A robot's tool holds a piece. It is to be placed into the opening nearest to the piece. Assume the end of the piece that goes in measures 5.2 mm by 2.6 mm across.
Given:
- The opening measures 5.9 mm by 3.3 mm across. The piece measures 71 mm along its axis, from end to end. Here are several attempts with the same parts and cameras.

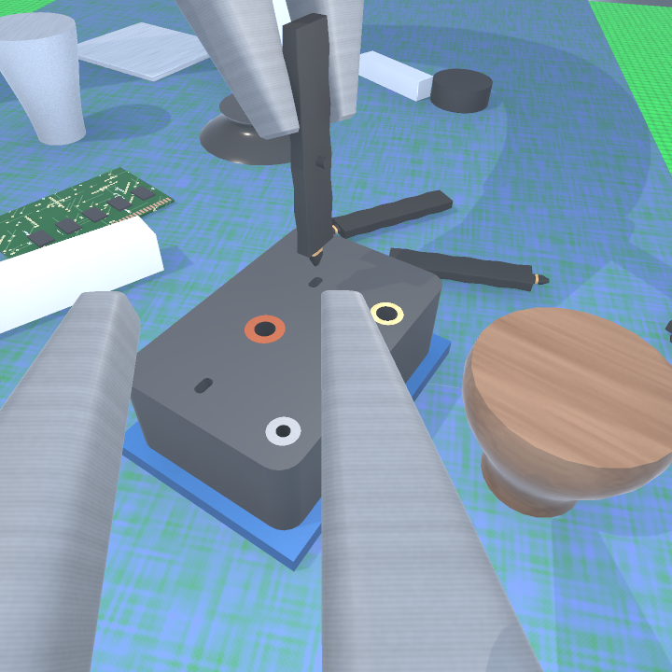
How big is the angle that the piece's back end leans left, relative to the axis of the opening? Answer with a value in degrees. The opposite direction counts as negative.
2
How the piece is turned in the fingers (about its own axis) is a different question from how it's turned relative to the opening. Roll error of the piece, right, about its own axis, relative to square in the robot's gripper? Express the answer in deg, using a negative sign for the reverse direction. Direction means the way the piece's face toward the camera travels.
14
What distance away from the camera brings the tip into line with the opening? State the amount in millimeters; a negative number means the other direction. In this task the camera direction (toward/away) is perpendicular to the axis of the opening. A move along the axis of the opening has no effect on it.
4.3
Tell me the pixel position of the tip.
[316, 264]

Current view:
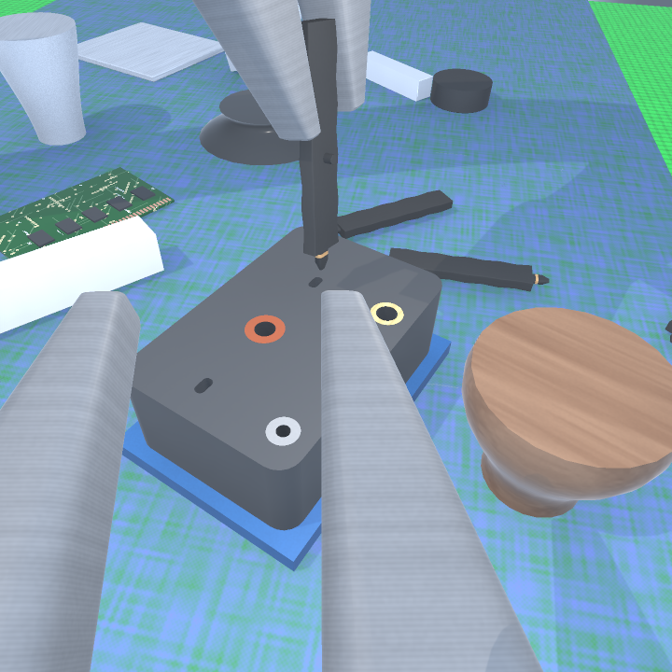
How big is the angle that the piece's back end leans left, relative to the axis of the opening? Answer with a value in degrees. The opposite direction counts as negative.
2
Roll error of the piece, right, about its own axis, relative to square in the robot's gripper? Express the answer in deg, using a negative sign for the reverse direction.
1
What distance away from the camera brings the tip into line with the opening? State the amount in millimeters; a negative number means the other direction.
3.4
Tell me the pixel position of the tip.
[321, 268]

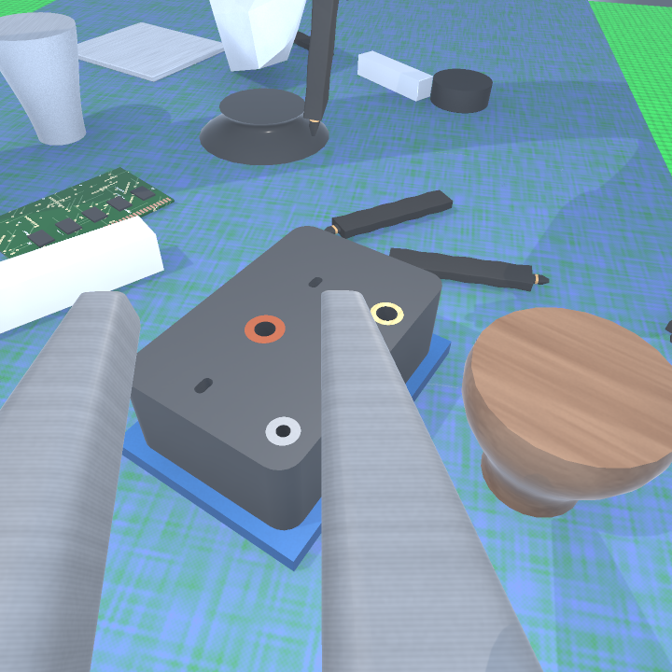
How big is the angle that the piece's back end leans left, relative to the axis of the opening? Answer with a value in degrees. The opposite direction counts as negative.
-5
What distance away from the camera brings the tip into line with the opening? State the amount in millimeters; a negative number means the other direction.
-1.7
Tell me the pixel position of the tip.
[313, 134]
